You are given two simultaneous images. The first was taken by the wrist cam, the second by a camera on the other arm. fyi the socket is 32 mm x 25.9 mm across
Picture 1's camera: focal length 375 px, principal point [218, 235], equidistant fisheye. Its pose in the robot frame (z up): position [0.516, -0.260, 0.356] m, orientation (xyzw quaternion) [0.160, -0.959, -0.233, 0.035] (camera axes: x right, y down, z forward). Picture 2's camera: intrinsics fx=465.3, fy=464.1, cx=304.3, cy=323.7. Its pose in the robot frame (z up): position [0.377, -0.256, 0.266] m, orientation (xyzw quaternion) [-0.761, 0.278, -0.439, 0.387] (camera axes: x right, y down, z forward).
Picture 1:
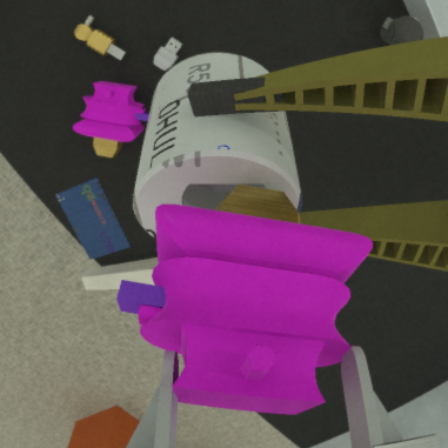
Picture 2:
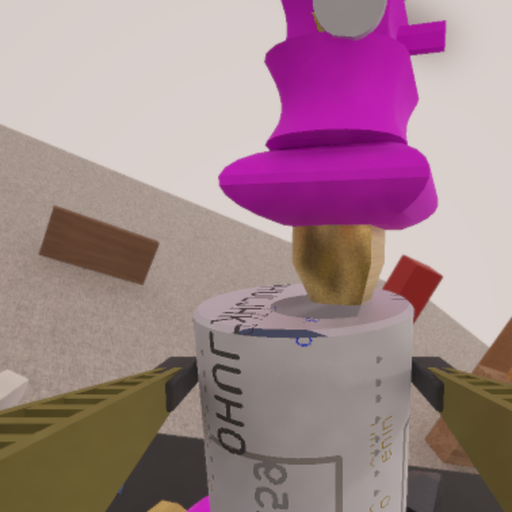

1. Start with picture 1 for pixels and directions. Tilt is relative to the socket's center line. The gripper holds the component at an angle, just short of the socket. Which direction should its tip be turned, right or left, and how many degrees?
Left, 6 degrees

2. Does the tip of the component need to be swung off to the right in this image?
No.

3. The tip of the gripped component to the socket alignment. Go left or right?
left

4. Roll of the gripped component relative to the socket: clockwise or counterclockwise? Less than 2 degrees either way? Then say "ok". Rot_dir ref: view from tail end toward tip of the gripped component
clockwise

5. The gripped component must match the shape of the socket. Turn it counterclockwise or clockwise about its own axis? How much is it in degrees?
counterclockwise, 6 degrees

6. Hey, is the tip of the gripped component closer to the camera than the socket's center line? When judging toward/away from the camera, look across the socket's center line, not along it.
yes

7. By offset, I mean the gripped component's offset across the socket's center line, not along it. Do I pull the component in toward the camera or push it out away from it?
Push it out away from the camera, 6.1 mm.

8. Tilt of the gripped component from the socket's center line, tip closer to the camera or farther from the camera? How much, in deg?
farther, 1 degree
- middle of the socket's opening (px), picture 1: [226, 202]
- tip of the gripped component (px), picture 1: [258, 197]
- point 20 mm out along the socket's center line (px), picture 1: [226, 249]
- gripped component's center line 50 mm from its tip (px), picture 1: [248, 340]
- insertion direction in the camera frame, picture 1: [0.00, -0.83, 0.56]
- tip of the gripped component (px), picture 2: [346, 301]
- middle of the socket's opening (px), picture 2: [326, 304]
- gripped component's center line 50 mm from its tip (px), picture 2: [350, 96]
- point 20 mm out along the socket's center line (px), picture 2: [325, 233]
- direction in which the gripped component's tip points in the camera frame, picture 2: [0.00, 0.99, 0.16]
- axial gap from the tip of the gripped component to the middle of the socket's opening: 3.6 mm
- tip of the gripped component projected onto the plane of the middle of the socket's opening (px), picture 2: [346, 314]
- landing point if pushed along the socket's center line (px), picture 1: [257, 189]
